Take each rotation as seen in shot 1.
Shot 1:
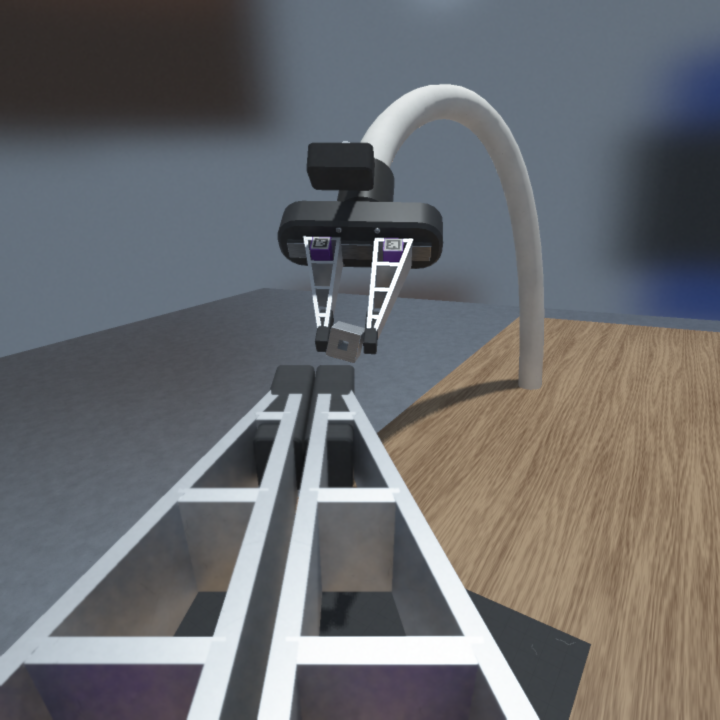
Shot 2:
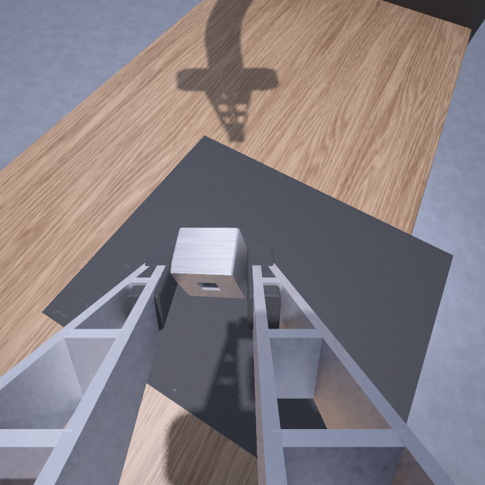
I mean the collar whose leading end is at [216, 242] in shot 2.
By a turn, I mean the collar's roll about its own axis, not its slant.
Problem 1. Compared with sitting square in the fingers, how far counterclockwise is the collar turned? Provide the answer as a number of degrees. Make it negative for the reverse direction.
-11
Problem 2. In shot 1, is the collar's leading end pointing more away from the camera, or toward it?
Toward
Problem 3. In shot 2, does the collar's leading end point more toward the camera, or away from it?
Away
